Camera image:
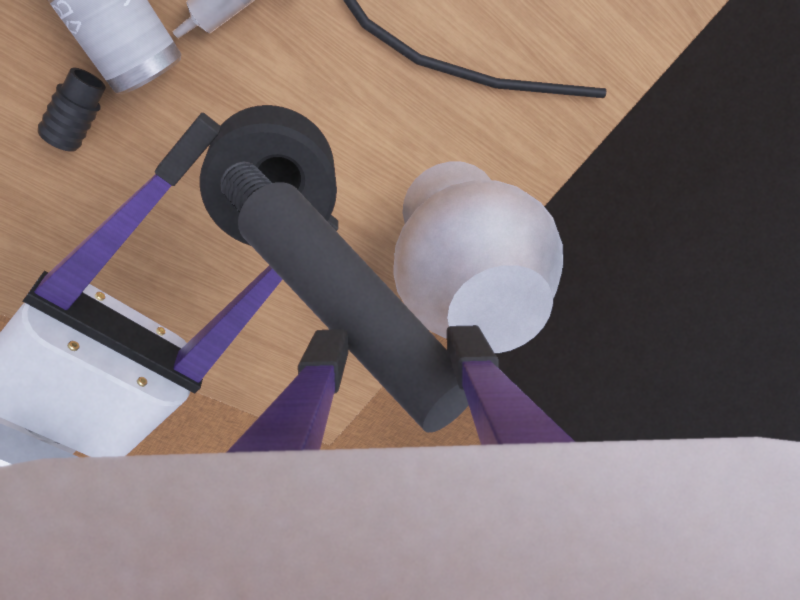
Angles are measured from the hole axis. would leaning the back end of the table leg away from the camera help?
no
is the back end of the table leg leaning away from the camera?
yes
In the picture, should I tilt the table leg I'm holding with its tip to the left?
No
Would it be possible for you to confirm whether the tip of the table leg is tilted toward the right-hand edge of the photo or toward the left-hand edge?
It is tilted toward the left-hand edge.
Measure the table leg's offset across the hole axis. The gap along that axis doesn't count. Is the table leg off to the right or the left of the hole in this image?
The left
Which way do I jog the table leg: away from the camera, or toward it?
away
